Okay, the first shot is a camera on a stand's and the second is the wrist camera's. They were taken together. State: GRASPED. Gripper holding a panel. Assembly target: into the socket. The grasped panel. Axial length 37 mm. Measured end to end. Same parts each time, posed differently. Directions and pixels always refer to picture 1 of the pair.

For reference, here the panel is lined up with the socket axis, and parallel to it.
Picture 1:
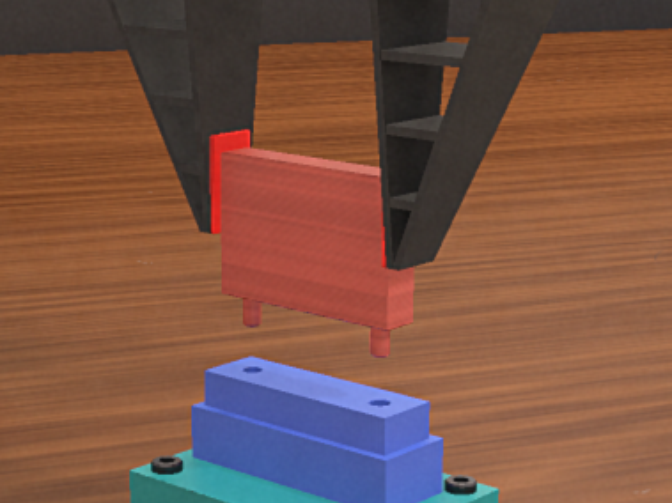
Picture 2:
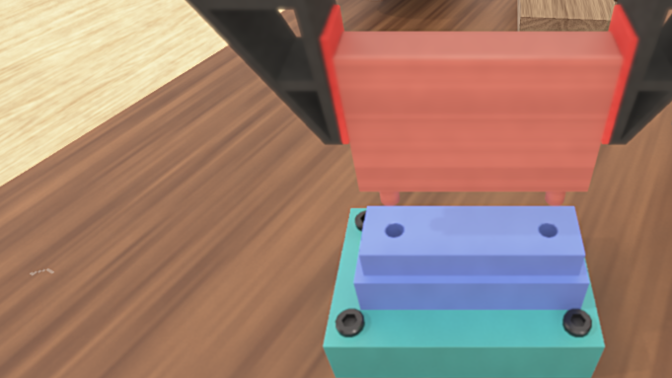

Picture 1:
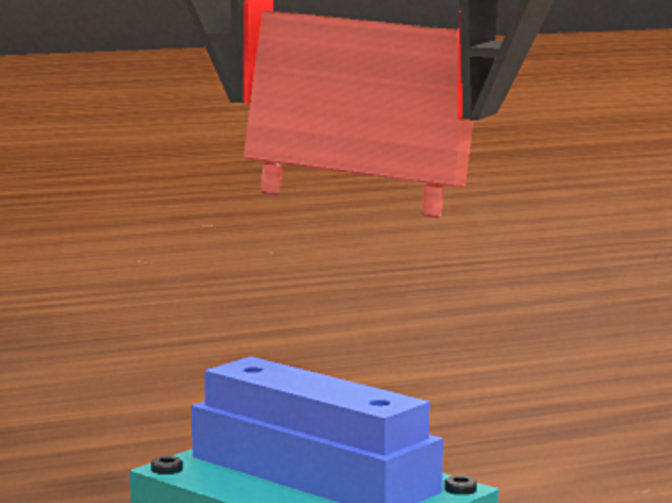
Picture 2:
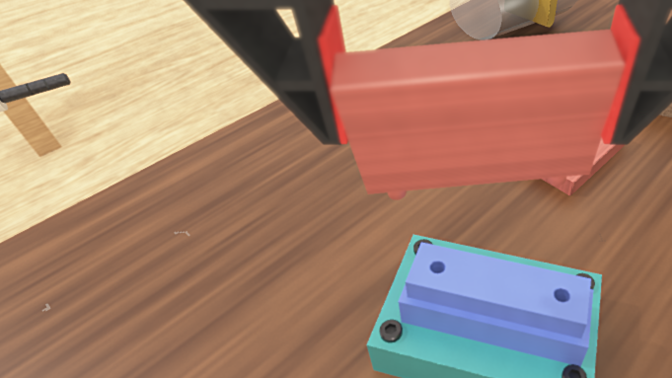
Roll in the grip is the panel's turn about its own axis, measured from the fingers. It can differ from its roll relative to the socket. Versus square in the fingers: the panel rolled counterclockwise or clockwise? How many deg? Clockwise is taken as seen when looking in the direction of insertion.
counterclockwise, 5°
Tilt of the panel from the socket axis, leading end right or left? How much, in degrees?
left, 7°
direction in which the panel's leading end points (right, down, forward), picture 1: [-0.13, 0.99, 0.02]

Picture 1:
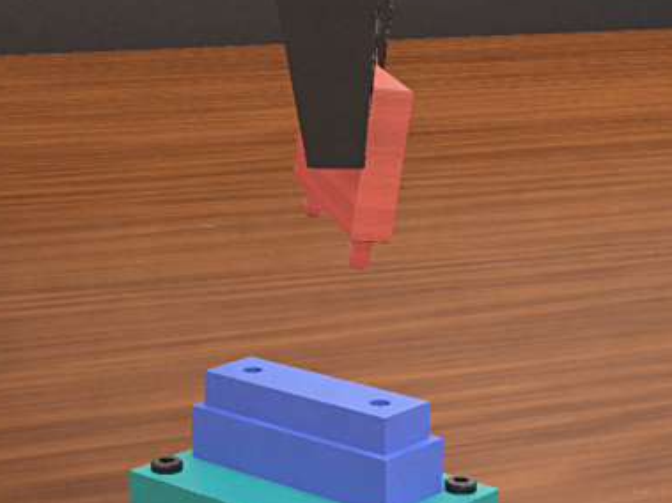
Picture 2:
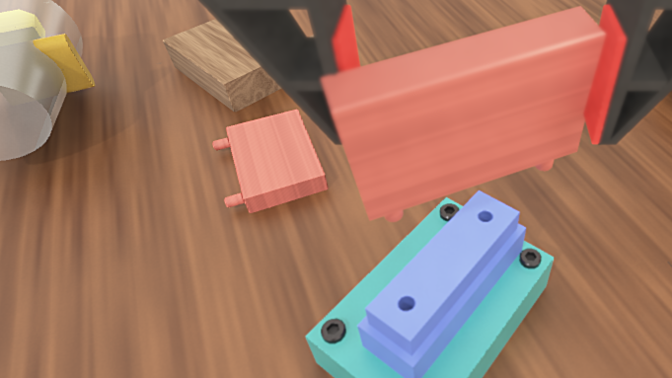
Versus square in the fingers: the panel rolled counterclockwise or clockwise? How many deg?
counterclockwise, 21°
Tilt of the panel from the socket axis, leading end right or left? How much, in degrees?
left, 8°
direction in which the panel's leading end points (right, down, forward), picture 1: [-0.14, 0.96, 0.25]
